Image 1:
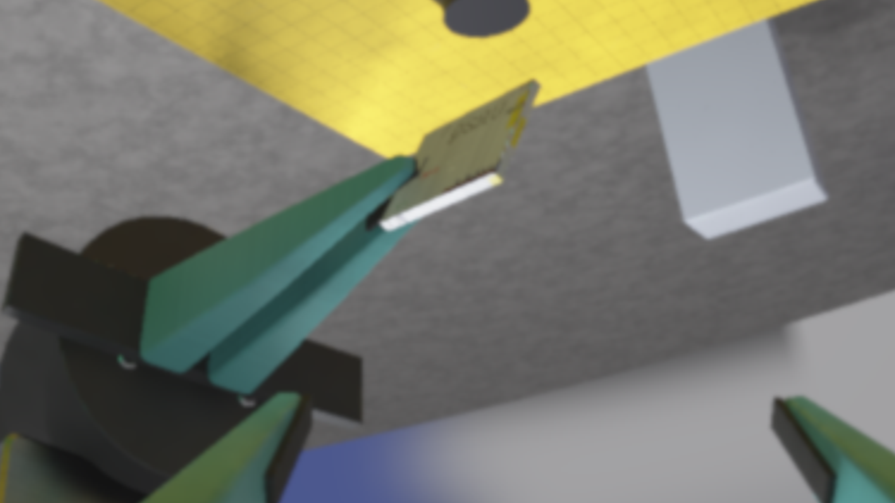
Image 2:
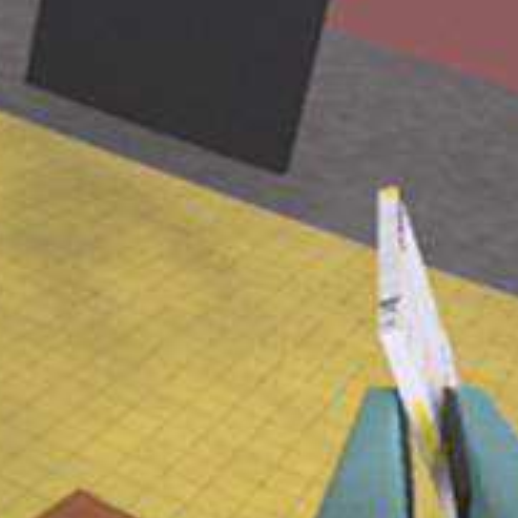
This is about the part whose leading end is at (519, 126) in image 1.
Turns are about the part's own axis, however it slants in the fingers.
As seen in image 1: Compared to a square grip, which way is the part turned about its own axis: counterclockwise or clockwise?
Clockwise
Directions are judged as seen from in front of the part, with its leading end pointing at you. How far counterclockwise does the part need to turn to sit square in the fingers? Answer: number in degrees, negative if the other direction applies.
18
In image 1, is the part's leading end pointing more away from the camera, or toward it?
Toward
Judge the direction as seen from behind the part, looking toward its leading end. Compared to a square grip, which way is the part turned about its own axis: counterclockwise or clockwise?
Counterclockwise
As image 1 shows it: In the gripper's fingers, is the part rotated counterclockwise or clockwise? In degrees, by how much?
Clockwise, 18°
